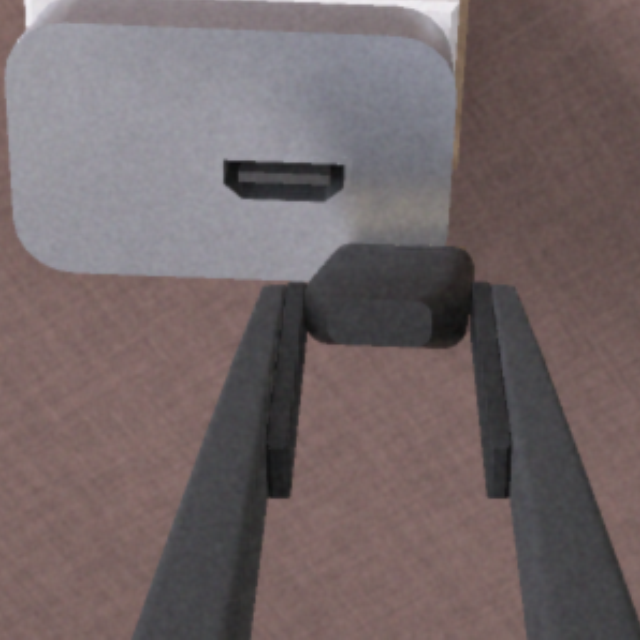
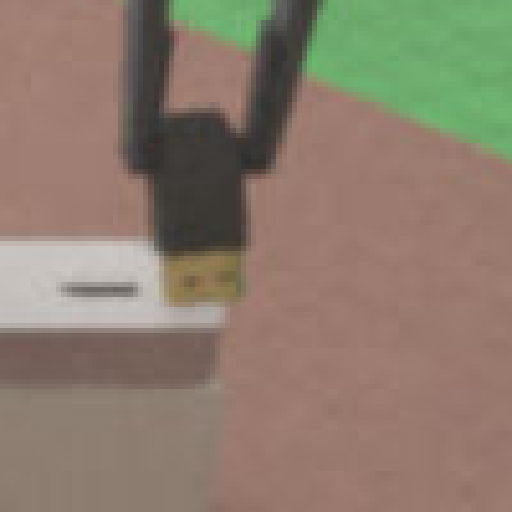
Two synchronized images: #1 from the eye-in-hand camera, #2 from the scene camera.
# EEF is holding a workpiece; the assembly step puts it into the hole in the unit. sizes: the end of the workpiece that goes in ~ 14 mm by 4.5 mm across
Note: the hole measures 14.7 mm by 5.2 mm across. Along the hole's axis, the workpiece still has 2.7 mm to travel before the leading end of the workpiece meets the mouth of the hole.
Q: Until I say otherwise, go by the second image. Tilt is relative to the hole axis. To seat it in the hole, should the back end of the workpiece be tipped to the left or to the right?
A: right

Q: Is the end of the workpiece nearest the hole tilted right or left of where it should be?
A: right

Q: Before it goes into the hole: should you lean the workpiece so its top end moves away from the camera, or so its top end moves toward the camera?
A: toward

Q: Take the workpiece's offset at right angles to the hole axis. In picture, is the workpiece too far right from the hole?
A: Yes

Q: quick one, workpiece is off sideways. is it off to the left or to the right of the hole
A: to the right

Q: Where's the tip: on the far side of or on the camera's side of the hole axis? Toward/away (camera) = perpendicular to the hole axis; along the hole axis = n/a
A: Camera's side

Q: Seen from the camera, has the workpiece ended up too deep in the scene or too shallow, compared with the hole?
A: Too shallow

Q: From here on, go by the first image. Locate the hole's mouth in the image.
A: [283, 181]

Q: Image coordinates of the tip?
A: [408, 262]

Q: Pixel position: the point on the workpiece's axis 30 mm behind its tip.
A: [383, 314]

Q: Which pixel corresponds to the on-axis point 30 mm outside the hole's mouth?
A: [262, 308]

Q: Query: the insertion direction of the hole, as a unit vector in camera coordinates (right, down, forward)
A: [0.00, -0.35, 0.94]

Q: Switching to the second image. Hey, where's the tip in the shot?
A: [204, 302]

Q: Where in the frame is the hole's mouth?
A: [101, 291]

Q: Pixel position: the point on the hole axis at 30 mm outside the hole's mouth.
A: [124, 136]

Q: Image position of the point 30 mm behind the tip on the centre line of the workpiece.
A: [192, 131]

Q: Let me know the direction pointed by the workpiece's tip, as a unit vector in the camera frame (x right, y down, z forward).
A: [0.08, 0.99, 0.06]

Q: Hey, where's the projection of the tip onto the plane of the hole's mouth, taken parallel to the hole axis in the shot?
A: [202, 316]

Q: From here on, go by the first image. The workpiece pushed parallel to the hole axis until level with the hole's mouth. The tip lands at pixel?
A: [408, 252]
